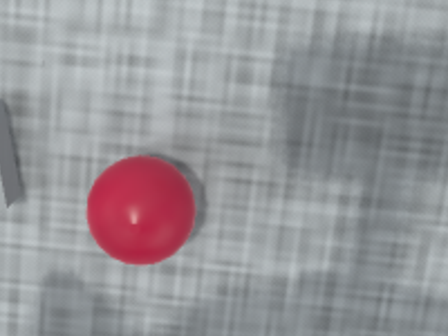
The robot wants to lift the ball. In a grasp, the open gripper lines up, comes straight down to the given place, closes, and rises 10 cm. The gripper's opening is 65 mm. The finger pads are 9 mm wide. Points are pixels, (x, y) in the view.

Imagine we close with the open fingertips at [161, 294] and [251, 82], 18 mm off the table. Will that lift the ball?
No.
